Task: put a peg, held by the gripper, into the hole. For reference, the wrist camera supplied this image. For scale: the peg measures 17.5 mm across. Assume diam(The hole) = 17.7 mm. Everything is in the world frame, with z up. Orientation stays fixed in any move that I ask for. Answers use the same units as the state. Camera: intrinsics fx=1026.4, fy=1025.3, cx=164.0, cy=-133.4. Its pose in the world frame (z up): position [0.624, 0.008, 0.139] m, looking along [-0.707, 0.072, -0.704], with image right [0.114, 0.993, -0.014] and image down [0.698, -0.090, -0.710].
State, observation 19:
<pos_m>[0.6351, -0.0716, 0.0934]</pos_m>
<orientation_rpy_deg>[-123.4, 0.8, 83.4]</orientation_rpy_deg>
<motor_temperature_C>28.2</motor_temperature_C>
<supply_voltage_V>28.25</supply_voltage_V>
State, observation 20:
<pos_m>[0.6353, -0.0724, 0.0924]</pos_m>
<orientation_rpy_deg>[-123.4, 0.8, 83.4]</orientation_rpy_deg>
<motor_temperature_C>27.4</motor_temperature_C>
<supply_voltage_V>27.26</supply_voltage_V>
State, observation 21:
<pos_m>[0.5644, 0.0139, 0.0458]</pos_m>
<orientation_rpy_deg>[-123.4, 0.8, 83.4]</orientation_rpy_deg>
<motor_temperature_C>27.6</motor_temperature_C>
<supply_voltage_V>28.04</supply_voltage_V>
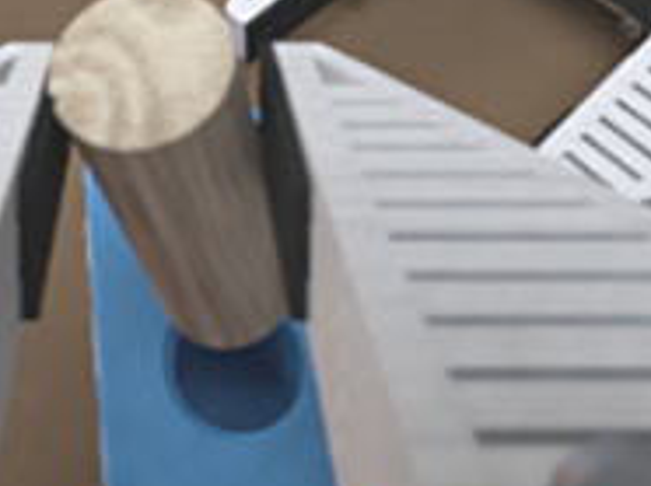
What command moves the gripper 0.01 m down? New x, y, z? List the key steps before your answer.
Now at [0.5644, 0.0139, 0.0458]
Move by [0.0000, 0.0000, -0.0100]
x: 0.5644 + 0.0000 = 0.5644
y: 0.0139 + 0.0000 = 0.0139
z: 0.0458 - 0.0100 = 0.0358
Answer: [0.5644, 0.0139, 0.0358]

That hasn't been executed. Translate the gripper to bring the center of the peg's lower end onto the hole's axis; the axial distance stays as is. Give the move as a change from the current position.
[0.0041, 0.0015, 0.0000]
